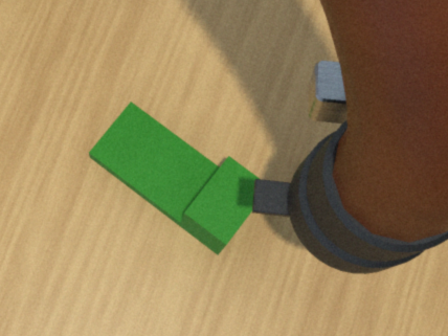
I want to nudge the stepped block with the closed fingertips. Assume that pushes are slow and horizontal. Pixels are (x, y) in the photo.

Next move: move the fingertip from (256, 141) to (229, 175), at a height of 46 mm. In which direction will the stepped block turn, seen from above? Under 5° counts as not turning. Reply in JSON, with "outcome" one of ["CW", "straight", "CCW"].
{"outcome": "CW"}
